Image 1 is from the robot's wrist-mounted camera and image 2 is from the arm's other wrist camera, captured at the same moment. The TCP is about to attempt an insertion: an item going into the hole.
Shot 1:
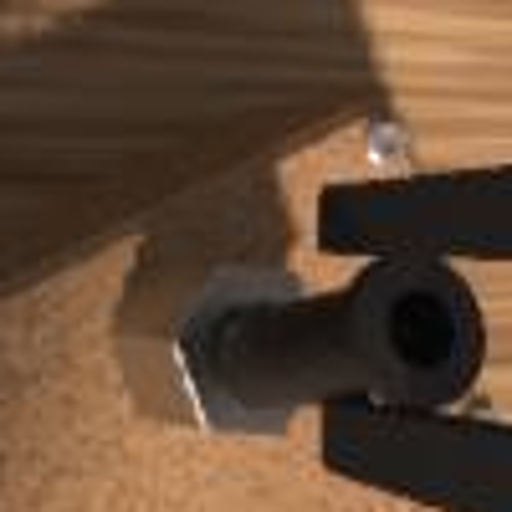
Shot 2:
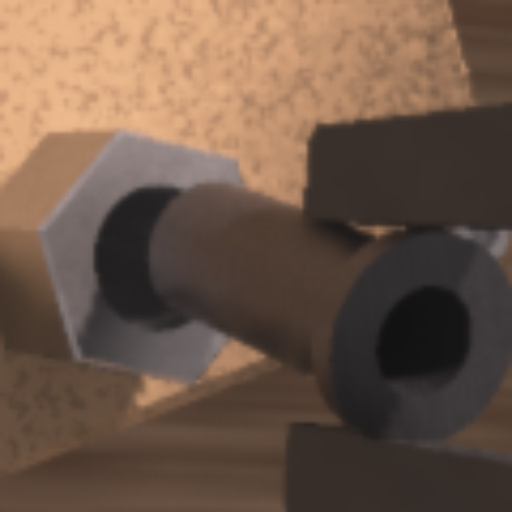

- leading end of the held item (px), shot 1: (259, 362)
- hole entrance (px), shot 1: (253, 349)
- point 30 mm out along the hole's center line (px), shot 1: (450, 374)
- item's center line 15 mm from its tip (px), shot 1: (343, 345)
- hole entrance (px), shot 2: (159, 258)
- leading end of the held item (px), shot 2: (210, 249)
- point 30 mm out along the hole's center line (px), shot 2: (380, 272)
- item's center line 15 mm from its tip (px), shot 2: (321, 297)
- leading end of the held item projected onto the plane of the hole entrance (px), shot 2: (185, 248)
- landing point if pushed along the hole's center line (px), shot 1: (237, 359)

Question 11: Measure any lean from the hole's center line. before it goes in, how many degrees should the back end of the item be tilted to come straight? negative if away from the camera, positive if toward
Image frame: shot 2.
+2.9°

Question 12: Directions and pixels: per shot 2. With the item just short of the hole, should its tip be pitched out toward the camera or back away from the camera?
Back away from the camera

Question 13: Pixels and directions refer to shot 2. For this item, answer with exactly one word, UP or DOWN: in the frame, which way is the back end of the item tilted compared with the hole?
DOWN

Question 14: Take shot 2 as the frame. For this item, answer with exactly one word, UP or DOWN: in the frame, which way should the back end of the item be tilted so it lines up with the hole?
UP

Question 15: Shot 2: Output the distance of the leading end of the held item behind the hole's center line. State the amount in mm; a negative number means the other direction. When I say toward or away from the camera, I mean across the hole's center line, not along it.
2

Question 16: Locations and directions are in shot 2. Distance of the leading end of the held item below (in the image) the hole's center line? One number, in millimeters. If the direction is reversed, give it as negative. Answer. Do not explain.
-1

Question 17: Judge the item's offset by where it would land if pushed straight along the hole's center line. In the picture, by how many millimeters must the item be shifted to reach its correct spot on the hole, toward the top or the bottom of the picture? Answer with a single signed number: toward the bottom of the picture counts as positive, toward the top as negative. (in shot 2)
+1 mm

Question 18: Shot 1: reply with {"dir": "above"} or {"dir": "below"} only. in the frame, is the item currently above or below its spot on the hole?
{"dir": "below"}

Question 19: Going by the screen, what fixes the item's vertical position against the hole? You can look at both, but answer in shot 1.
Bring it higher
